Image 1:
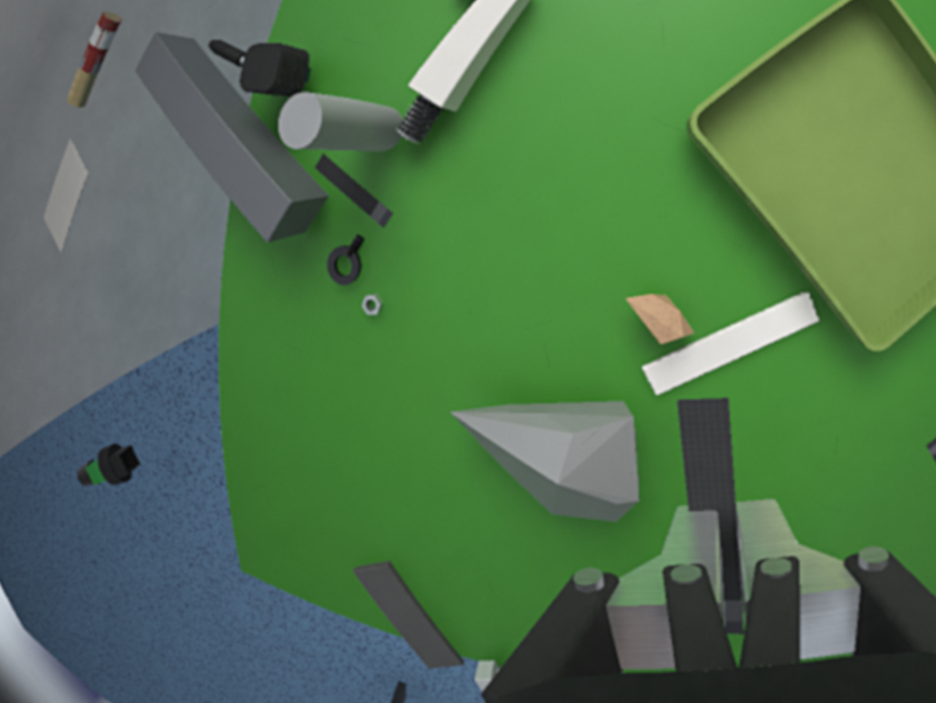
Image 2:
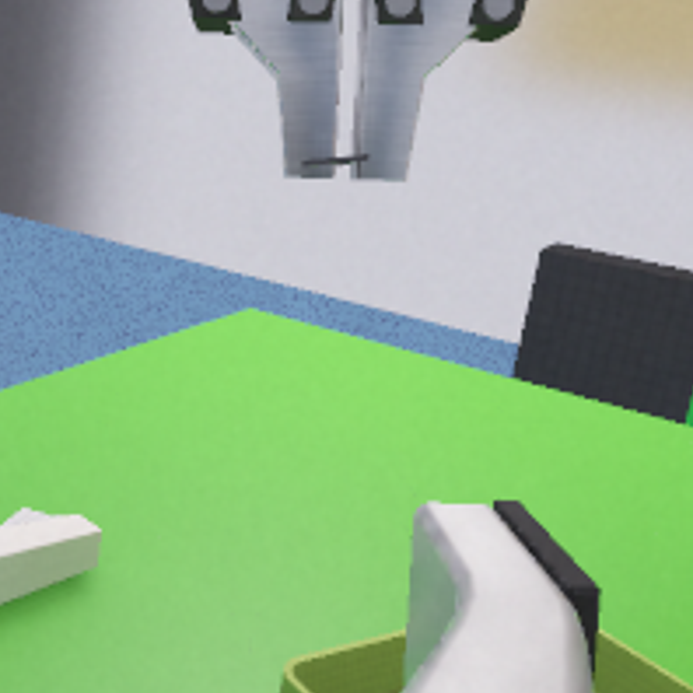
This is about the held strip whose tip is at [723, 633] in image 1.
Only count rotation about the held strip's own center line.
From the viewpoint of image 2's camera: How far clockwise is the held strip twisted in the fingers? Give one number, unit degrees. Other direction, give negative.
-8
